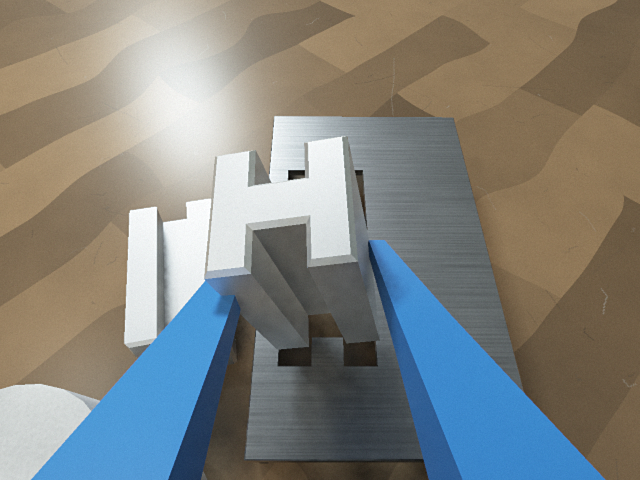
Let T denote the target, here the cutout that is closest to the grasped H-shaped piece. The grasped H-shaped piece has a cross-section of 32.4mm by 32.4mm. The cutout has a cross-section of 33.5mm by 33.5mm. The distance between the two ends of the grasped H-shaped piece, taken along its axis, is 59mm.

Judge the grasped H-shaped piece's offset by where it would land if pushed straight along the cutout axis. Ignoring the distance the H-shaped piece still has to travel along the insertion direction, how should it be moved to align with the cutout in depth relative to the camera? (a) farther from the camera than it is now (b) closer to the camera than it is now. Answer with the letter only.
b

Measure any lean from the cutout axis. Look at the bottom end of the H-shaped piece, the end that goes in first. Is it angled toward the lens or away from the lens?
away

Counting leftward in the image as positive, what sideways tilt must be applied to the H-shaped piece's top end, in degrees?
-11°

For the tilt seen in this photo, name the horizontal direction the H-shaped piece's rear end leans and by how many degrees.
Left, 11°

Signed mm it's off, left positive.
0.7 mm

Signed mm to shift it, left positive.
-0.7 mm
